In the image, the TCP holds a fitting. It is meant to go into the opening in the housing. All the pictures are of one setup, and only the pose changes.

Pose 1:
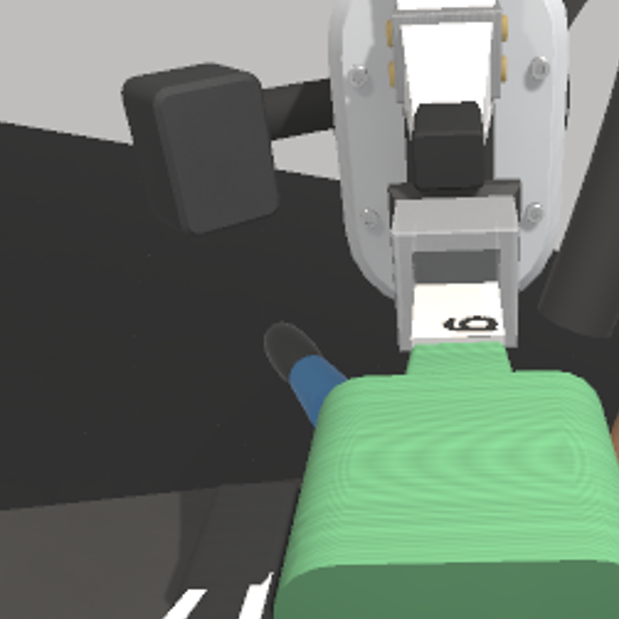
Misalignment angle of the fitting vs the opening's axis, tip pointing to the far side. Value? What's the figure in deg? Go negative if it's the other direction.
0.0

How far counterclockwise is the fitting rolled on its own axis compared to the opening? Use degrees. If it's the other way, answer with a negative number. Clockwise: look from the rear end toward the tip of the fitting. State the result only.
0.0

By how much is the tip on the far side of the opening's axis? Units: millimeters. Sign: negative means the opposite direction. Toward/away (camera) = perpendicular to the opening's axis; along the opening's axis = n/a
0.0

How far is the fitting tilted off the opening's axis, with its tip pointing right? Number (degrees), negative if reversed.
0.0

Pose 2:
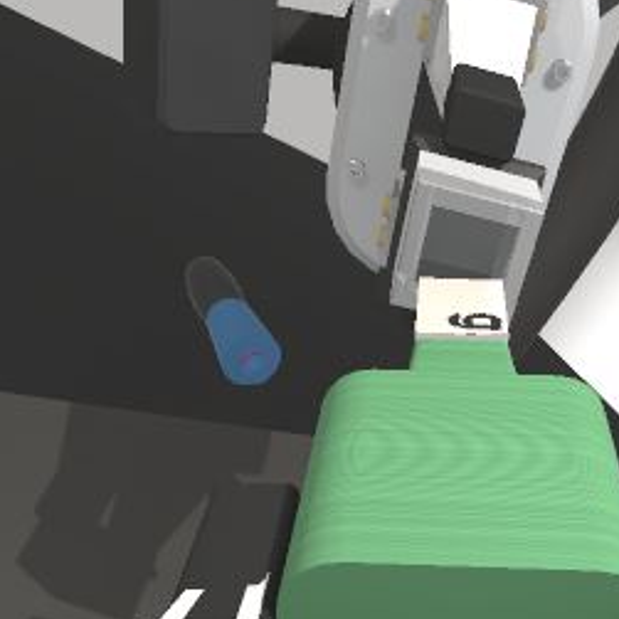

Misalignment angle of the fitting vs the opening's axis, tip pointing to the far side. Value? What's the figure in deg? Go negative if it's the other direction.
-0.9

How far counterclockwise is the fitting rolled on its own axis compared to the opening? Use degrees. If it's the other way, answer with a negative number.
12.0

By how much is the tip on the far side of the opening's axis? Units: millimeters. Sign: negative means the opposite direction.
5.1

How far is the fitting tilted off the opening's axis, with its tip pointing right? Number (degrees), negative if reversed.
0.2

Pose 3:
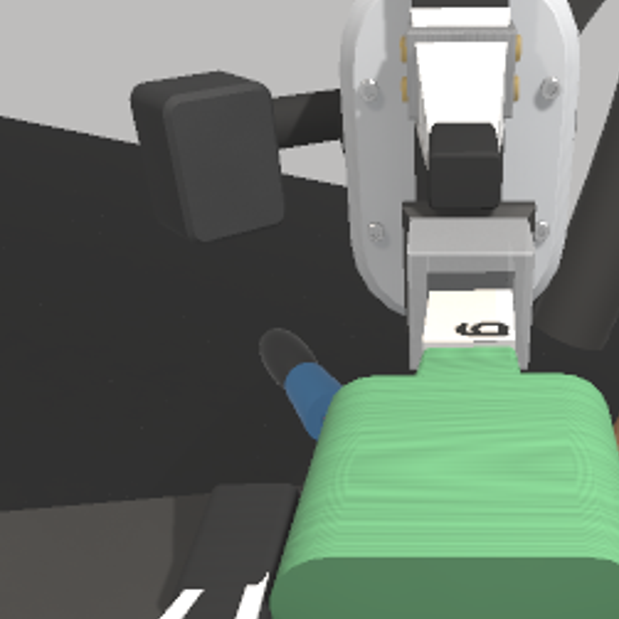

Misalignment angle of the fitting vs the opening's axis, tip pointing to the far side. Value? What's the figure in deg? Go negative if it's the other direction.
0.9

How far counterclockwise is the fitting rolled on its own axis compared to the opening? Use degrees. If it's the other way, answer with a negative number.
1.7

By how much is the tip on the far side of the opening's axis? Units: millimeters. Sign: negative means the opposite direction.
-1.6

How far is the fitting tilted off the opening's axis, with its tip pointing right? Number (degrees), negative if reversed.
2.0

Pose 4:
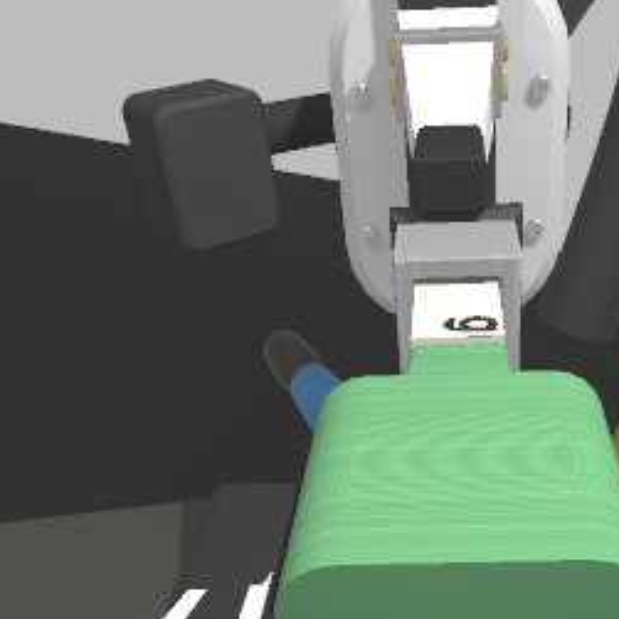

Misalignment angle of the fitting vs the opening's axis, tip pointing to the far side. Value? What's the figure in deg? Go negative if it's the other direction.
0.0

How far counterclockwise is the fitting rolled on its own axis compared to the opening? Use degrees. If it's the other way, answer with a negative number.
0.0

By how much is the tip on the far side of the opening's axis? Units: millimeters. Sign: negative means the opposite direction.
-3.3

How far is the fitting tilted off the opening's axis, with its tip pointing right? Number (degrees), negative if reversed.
0.0

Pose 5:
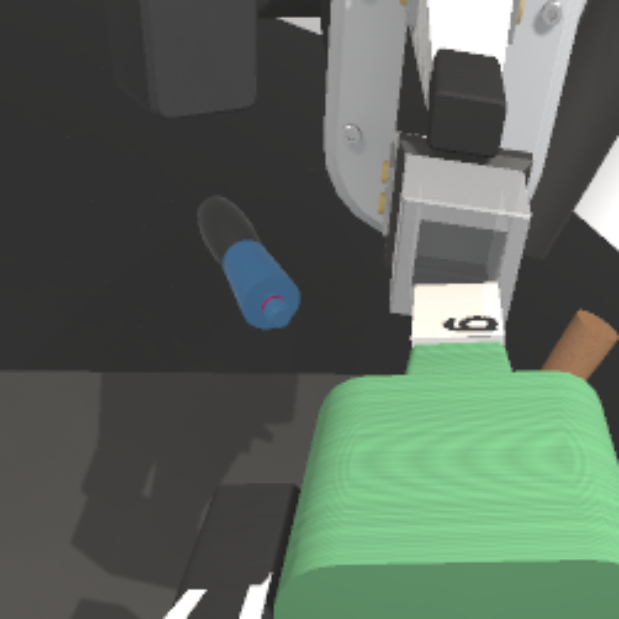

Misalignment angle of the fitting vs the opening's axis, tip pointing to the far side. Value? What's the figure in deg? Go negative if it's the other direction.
7.3

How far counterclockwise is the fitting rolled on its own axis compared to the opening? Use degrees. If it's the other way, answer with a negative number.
10.8

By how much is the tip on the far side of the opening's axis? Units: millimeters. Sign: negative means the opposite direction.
1.7

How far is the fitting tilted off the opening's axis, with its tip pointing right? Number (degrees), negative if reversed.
0.2
